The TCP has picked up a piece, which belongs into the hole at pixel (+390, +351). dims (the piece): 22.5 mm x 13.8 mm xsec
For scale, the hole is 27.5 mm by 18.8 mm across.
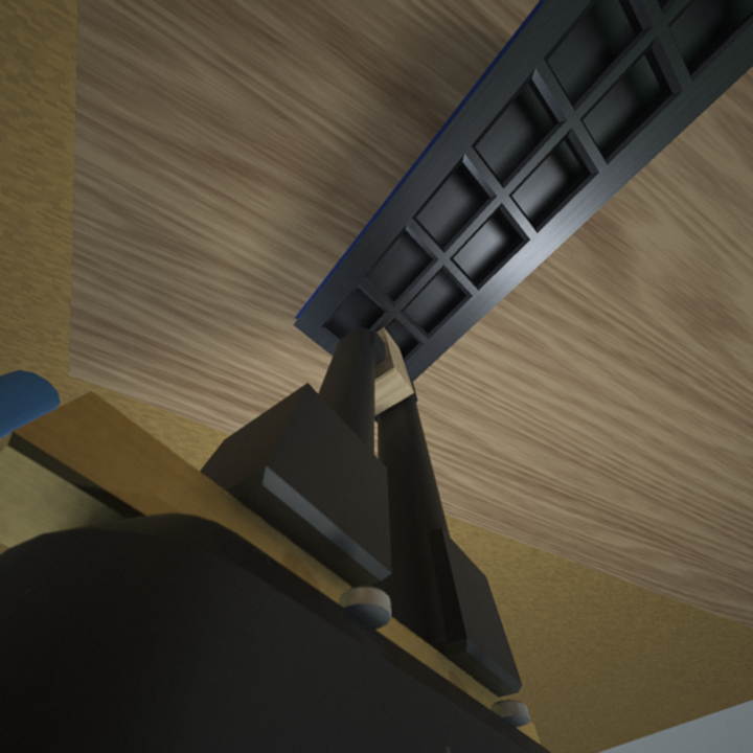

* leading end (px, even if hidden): [373, 349]
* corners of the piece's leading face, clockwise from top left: [349, 352], [383, 329], [396, 347], [364, 368]
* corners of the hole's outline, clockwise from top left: [394, 321], [419, 344], [385, 377], [360, 357]
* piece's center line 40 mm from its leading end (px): [379, 391]
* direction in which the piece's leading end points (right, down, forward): [-0.07, -0.50, 0.86]
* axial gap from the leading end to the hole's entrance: 8.3 mm
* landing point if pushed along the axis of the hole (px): [373, 344]
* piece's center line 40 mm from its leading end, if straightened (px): [372, 385]
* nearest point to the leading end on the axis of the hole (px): [390, 356]
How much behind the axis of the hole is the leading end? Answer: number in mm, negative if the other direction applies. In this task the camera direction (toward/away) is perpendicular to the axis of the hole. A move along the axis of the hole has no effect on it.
-4.4
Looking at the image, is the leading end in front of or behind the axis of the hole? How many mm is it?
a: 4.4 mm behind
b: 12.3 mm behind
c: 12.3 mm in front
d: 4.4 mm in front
d
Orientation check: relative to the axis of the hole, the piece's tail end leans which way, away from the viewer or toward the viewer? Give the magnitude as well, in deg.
away, 4.4 deg
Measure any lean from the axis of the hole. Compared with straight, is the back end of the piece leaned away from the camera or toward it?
Away from the camera
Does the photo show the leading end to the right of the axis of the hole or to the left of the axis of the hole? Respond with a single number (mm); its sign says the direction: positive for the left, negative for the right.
8.9
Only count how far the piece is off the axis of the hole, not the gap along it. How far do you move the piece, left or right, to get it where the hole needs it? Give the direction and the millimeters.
8.9 mm right
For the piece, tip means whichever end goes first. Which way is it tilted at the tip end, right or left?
left
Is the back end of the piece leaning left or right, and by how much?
Right, 3.6°
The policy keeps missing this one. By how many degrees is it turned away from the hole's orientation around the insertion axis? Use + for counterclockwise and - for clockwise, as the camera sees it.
-12.7°
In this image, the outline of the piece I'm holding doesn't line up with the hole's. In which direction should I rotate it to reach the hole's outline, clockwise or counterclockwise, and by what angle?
Counterclockwise, 12.7°.
